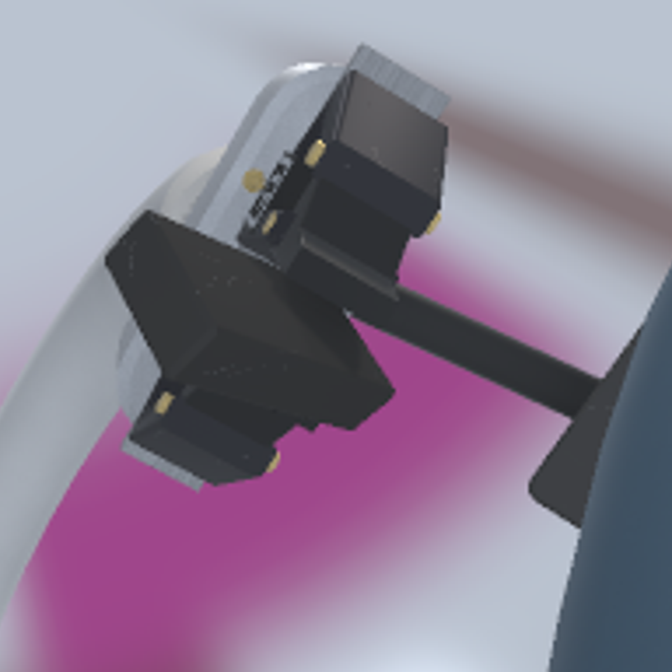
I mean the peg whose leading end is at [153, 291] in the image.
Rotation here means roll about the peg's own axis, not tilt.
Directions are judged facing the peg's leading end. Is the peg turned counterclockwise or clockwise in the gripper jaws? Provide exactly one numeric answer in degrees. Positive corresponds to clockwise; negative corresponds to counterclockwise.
+18
